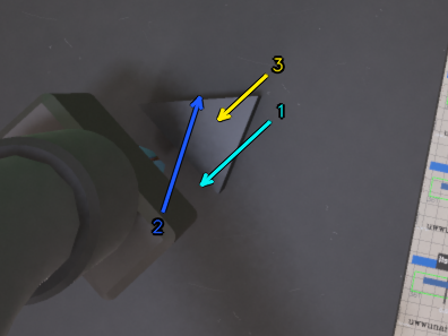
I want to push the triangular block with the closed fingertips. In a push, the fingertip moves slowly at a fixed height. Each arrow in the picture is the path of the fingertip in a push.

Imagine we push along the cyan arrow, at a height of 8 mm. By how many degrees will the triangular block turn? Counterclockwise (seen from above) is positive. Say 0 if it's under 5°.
-21
